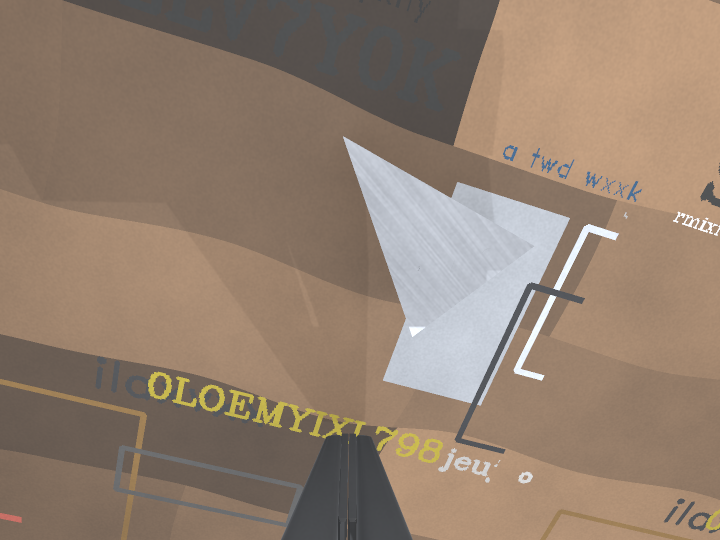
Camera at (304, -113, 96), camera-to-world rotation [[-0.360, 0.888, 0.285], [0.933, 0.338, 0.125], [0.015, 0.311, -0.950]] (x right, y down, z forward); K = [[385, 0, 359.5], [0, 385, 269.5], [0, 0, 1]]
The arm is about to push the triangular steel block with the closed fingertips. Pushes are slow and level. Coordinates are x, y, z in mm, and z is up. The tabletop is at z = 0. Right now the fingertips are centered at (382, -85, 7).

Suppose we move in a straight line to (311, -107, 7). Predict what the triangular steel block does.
It slides, and turns clockwise by about 15° (seen from above).
